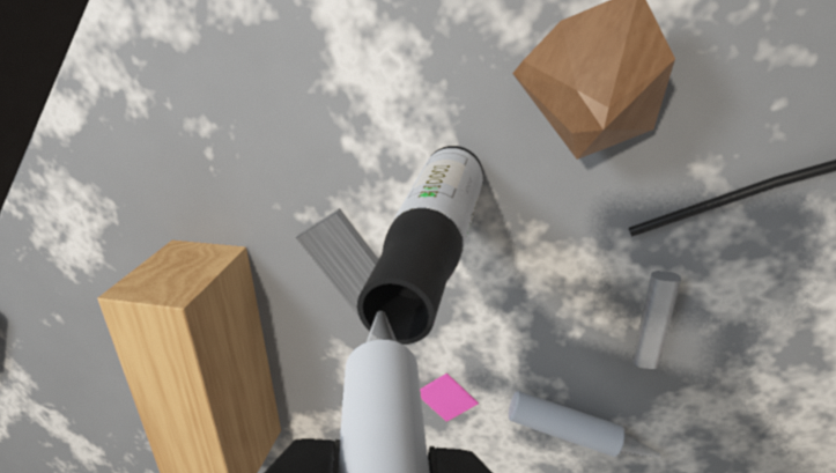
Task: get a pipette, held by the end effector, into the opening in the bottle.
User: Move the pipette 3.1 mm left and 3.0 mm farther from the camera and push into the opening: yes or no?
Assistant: No. That move goes the wrong way. Tilt the pipette's back end 13.9° left and 8.1° farther from the camera, pivoting on its tip. Move the pipette 3.1 mm right and 3.0 mm farther from the camera. Then slide it straight in.
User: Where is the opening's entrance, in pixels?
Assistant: [395, 312]
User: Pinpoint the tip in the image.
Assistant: [381, 314]
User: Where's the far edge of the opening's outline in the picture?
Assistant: [384, 336]
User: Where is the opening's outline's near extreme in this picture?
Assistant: [406, 287]
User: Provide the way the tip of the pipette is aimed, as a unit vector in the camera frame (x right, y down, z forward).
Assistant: [-0.04, -0.45, 0.89]
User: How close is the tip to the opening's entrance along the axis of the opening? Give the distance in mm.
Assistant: 6.9 mm
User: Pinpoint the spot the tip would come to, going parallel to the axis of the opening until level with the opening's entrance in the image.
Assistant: [388, 299]
